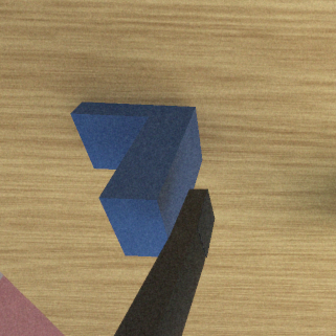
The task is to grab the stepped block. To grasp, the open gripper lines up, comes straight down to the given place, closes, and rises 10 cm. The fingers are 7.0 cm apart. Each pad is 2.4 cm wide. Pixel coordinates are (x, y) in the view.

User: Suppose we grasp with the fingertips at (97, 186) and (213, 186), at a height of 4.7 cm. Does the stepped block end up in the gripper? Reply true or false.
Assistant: true
